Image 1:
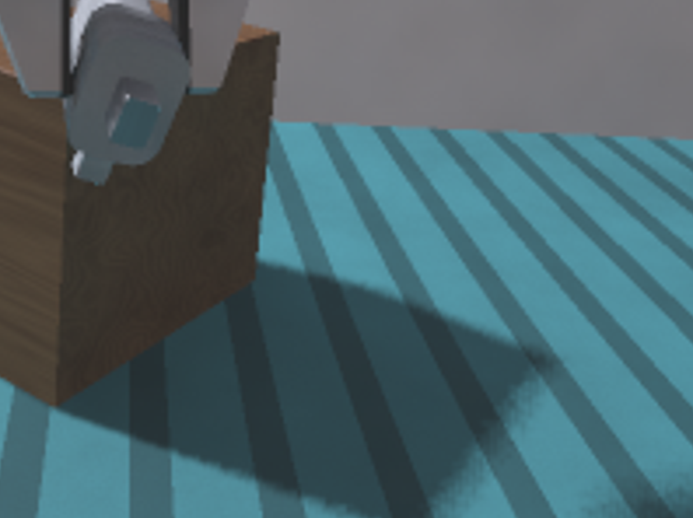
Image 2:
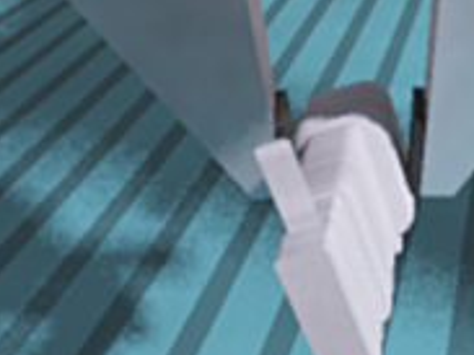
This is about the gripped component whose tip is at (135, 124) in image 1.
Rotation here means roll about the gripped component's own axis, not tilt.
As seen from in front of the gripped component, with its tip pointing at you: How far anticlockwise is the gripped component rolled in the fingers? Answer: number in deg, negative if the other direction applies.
-16.6
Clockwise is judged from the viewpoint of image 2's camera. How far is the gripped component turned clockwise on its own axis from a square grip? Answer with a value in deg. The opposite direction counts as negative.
-16.6
